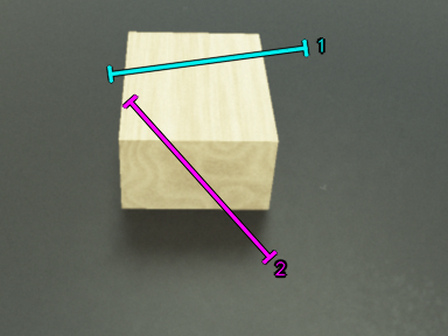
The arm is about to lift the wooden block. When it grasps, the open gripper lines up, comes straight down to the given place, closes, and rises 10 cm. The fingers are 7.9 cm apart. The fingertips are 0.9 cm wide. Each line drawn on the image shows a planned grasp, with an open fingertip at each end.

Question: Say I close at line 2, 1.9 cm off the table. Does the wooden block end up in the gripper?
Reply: No
